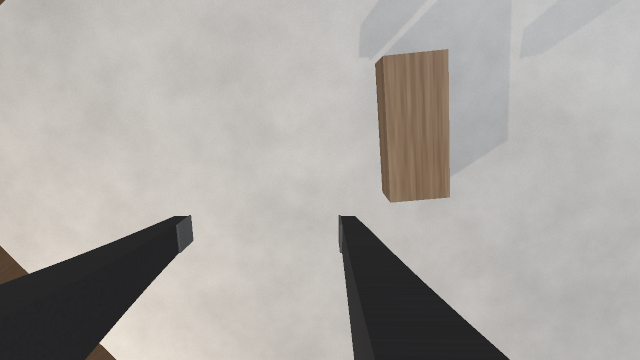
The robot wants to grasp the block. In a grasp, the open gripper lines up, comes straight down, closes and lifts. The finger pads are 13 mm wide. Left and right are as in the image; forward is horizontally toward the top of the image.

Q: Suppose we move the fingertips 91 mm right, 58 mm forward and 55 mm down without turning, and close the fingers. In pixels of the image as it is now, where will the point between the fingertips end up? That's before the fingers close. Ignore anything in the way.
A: (423, 109)

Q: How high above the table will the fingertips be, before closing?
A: 13 mm

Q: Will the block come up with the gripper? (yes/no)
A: yes
